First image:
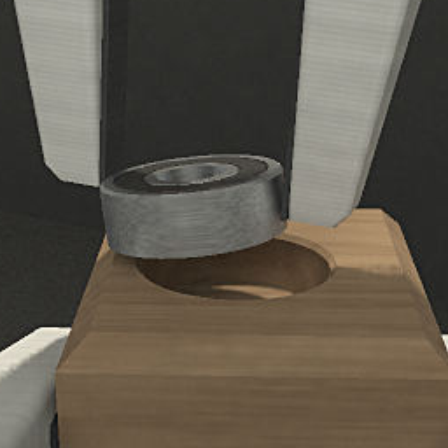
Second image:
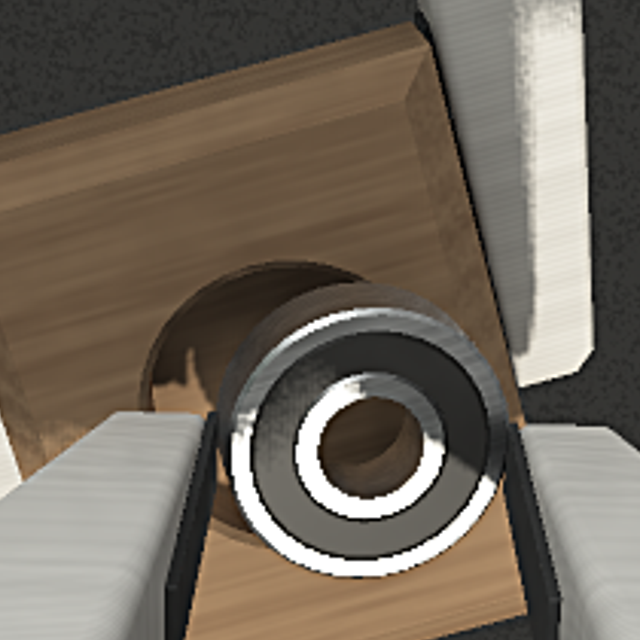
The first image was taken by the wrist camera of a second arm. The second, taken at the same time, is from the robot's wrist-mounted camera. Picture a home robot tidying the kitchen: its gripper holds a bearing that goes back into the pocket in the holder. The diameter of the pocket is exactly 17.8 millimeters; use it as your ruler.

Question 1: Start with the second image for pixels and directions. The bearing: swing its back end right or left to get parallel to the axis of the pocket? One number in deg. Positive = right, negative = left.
-7.1

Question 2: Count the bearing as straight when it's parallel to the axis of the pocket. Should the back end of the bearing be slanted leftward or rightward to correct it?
It should be slanted leftward.

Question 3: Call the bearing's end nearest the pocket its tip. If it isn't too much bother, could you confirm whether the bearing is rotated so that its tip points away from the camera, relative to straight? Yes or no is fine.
No

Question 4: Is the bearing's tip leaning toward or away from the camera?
It's leaning toward the camera.
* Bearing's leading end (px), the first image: [197, 231]
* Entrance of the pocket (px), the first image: [236, 260]
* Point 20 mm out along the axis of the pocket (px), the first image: [239, 44]
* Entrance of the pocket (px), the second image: [291, 408]
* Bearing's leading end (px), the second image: [353, 415]
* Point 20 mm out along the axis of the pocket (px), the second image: [300, 523]
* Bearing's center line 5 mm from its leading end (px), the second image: [369, 445]
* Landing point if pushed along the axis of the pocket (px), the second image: [351, 403]
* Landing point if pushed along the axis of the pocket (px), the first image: [197, 257]
